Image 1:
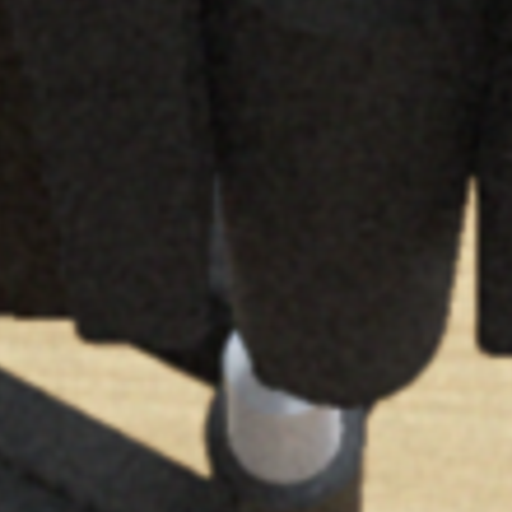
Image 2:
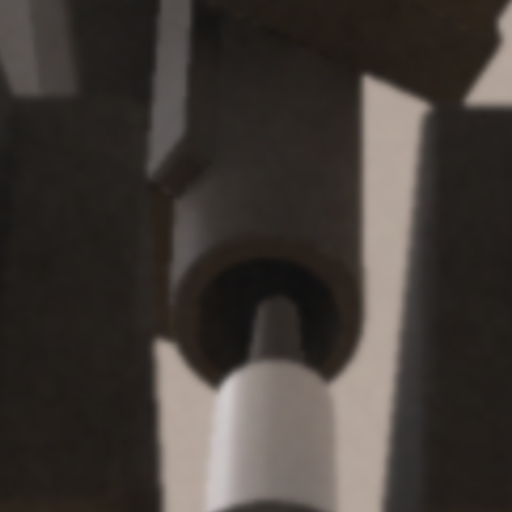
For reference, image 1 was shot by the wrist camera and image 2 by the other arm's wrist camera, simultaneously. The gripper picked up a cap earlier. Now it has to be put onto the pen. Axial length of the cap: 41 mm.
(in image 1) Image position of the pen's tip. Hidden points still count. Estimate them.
(277, 310)
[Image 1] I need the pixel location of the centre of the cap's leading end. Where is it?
(341, 306)
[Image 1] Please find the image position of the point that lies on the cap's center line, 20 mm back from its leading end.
(346, 144)
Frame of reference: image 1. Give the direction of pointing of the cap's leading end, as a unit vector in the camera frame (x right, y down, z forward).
[0.00, 0.15, 0.99]
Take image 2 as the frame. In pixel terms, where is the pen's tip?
(277, 314)
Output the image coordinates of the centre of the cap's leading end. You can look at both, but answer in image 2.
(267, 324)
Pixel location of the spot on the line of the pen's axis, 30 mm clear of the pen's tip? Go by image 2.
(285, 18)
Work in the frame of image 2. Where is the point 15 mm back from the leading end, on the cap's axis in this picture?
(270, 175)
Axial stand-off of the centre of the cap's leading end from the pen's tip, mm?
4.2 mm
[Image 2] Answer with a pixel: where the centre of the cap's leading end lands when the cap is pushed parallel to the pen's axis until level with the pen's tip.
(265, 370)
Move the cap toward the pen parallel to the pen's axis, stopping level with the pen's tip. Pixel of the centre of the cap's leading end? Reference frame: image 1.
(340, 333)
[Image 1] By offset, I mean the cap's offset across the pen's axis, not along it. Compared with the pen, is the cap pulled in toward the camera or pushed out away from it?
Pulled in
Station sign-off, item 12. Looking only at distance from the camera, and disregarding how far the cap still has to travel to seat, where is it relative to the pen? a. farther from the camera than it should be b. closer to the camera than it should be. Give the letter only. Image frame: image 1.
b
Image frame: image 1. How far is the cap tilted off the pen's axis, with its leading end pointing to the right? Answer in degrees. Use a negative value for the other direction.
0
